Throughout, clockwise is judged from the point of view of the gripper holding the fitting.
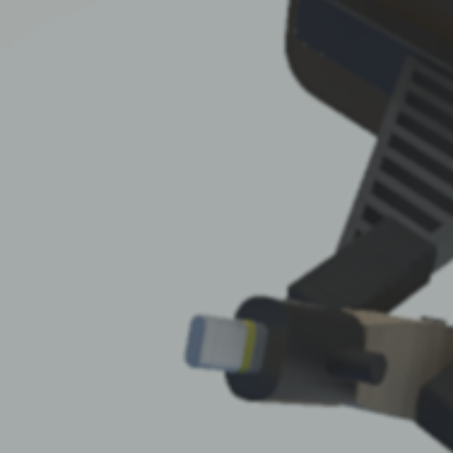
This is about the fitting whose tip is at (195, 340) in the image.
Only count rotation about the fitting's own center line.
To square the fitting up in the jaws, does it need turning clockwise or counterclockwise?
counterclockwise
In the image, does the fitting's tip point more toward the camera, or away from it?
toward
